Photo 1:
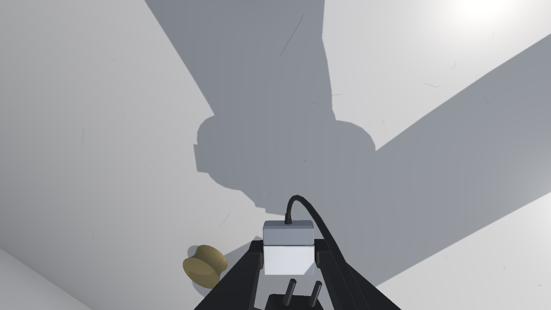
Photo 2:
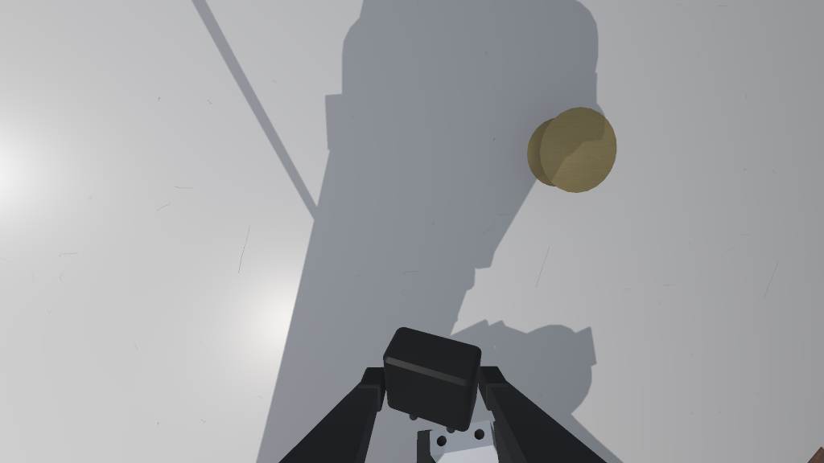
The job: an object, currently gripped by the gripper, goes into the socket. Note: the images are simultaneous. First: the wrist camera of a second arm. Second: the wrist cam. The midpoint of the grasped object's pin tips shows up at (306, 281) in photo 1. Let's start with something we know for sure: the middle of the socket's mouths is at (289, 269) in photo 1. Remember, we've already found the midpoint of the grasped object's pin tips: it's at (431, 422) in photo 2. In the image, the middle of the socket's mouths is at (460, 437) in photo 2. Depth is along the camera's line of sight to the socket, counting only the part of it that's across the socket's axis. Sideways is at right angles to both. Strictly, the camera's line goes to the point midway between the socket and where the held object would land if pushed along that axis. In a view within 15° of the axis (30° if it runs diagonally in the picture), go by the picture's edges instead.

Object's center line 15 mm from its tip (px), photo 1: (299, 301)
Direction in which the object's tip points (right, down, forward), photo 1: [0.29, -0.95, -0.14]
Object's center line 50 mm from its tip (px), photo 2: (432, 355)
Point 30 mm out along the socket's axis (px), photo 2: (442, 404)
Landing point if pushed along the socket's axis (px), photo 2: (438, 433)
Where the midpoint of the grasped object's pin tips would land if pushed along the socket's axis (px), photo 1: (306, 266)
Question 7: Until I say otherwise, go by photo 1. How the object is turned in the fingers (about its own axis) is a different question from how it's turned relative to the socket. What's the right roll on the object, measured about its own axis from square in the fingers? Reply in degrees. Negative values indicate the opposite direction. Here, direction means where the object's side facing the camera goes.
20.0
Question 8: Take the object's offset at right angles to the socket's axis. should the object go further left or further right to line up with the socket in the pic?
further left
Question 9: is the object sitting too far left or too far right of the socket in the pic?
too far right
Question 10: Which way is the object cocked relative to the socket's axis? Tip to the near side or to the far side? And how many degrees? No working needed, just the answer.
Near side, 1.3°
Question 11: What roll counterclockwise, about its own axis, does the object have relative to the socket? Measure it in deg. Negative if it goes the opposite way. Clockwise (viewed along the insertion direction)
-20.0
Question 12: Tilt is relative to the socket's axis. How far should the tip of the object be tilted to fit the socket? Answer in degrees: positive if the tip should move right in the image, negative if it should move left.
-18.4°
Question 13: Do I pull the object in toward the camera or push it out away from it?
Pull it in toward the camera, 4.1 mm.
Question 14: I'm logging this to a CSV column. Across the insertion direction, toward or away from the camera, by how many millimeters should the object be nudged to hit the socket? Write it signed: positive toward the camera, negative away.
4.1
